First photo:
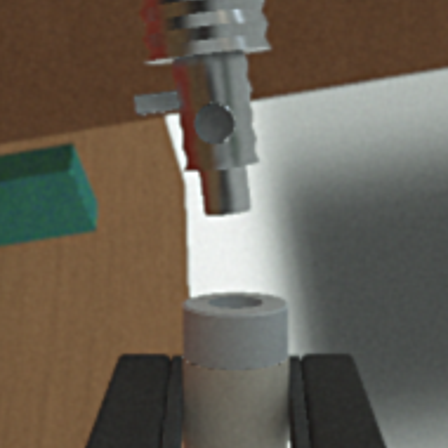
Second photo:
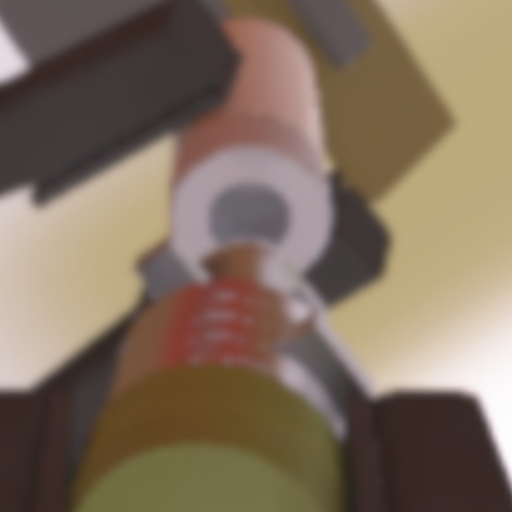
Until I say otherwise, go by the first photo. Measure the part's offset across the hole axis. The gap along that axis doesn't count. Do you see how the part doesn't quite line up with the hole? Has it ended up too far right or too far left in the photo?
It's ended up too far left.

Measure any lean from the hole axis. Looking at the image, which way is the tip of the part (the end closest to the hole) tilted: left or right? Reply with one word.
right

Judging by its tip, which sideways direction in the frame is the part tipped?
Right
